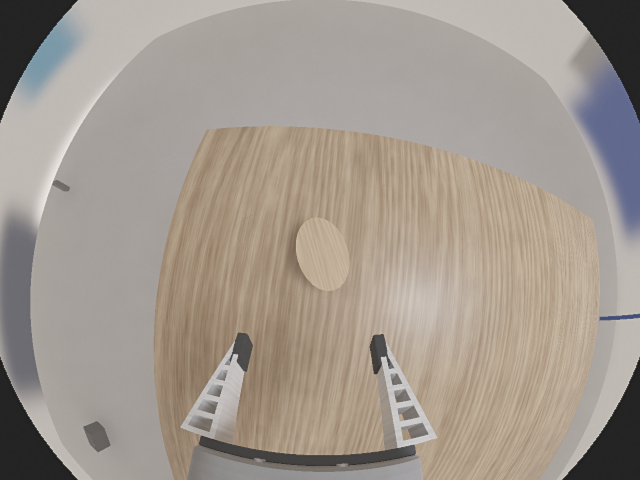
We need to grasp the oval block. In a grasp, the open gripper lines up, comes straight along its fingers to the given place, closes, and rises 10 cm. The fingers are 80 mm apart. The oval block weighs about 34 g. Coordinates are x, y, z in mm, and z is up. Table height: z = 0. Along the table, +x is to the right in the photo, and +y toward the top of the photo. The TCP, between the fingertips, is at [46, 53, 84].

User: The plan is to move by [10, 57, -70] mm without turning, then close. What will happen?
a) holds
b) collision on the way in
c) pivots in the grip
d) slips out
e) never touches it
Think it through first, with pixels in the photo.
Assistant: Open fingertips: [285, 268] and [365, 267]
Their height above the table: 14 mm
Way in: clear.
The fingers overlap it by 14 mm from their tips.
Width at the pads: 48 mm
Once gripped, the pads press on it about 10° from head-on.
Weight: about 34 g
Center of mass: [322, 254]
The pads can hold that.
Answer: a

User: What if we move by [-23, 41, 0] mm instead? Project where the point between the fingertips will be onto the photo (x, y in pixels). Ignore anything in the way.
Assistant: [274, 280]

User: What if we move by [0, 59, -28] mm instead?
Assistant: [312, 259]

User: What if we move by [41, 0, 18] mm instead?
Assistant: [379, 348]

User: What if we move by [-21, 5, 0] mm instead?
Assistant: [278, 334]
